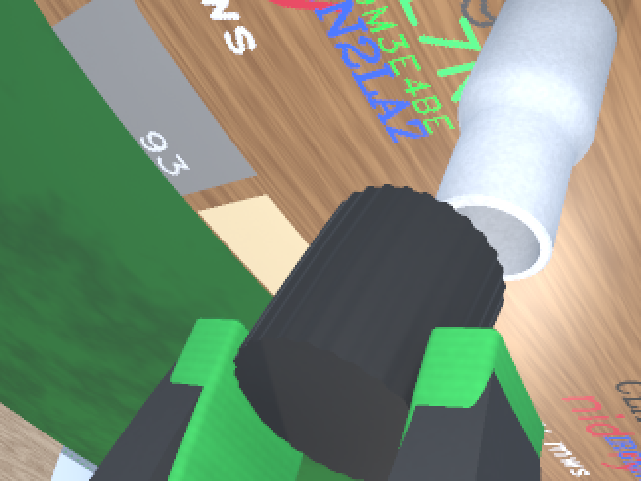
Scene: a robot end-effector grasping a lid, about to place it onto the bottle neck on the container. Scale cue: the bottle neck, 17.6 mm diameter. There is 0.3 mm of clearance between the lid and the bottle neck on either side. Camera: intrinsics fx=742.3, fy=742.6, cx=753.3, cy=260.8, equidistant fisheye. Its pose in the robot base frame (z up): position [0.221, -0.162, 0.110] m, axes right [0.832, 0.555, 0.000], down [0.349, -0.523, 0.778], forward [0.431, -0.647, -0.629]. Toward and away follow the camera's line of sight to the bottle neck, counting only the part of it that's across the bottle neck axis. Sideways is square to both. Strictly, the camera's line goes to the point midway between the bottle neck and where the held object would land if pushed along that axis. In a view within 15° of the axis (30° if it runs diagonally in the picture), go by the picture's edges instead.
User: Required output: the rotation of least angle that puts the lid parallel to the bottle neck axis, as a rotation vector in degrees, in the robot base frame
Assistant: [6, 9, 0]

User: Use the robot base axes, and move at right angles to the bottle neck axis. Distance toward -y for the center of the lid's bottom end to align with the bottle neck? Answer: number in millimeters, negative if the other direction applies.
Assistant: 9.0

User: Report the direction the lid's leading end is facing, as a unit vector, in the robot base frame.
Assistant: [0.16, -0.11, -0.98]

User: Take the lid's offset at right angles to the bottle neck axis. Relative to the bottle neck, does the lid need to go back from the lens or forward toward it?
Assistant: Back from the lens, 9.6 mm.

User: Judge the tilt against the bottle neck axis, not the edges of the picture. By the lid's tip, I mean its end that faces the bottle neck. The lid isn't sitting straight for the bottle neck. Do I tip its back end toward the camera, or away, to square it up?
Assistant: Away

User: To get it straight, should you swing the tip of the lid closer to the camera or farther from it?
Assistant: closer

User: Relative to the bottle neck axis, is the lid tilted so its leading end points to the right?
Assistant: Yes

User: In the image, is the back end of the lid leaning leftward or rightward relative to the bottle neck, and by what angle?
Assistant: Leftward, 9°

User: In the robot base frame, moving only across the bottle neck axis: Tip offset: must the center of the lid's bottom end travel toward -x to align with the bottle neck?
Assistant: No
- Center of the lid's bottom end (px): [415, 264]
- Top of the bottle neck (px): [488, 242]
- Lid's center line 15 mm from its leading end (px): [359, 365]
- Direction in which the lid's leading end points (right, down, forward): [0.07, -0.65, 0.76]
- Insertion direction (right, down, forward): [0.00, -0.78, 0.63]
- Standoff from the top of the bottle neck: 13.6 mm
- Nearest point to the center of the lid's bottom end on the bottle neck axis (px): [465, 327]
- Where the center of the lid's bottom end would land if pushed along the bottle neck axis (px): [446, 177]
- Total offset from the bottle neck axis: 12.4 mm
